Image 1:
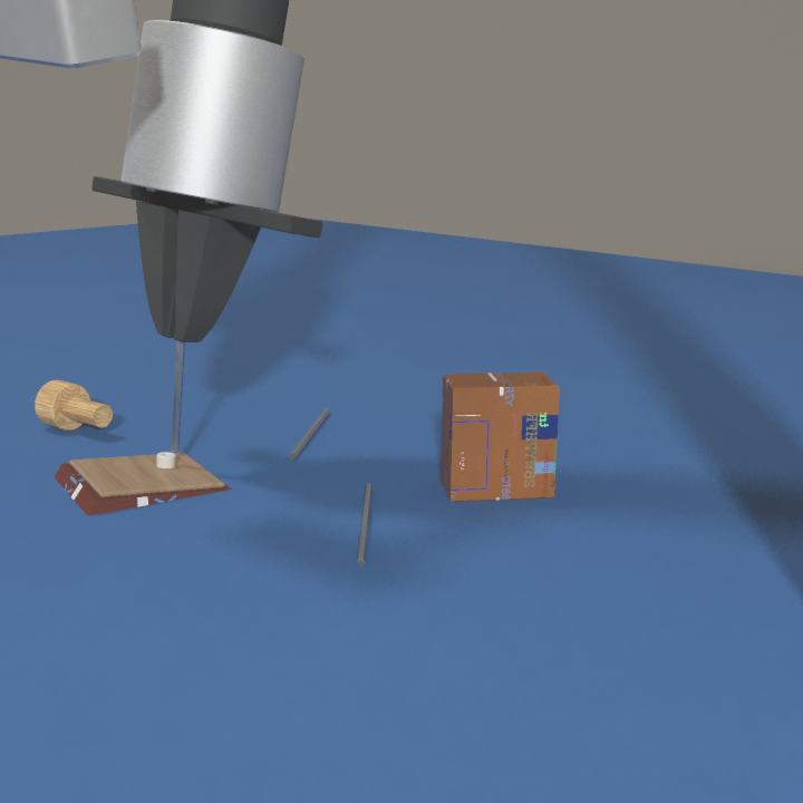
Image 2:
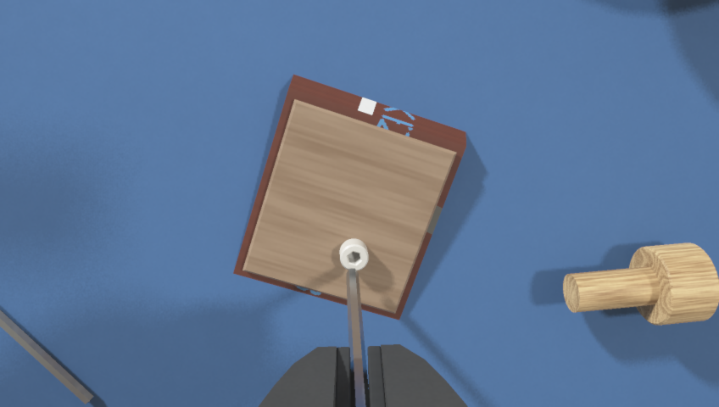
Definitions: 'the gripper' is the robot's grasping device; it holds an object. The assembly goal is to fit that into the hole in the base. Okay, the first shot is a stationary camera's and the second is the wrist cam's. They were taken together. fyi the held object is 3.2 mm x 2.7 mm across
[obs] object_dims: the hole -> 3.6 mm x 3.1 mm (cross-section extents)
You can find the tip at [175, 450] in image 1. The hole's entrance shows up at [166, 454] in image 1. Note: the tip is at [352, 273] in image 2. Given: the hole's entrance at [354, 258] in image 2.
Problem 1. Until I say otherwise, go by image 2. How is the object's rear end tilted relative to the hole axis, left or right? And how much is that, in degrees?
Left, 1°

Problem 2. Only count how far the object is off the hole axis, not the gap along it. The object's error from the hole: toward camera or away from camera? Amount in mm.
Away from camera, 3.6 mm.

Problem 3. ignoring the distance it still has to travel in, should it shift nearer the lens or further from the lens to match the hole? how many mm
nearer the lens, 3.6 mm

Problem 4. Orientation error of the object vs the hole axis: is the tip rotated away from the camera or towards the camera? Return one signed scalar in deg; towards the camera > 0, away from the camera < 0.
0

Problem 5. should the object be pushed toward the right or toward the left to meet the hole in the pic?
toward the right

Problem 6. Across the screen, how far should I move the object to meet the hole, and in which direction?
1.0 mm to the right

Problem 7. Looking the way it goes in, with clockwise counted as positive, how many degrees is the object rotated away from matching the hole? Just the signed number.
-20

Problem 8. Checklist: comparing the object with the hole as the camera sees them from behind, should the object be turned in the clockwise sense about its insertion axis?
Yes
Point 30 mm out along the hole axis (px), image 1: [169, 380]
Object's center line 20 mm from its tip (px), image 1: [177, 402]
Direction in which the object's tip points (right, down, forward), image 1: [-0.10, 0.97, 0.24]
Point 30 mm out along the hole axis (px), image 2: [361, 311]
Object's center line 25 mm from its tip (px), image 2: [355, 317]
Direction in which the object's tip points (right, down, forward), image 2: [-0.04, -0.27, 0.96]
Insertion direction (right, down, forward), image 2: [-0.06, -0.27, 0.96]
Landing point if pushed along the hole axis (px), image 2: [352, 271]
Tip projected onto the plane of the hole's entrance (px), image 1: [174, 453]

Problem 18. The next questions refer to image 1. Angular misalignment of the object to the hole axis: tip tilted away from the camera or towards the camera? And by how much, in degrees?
Away, 1°
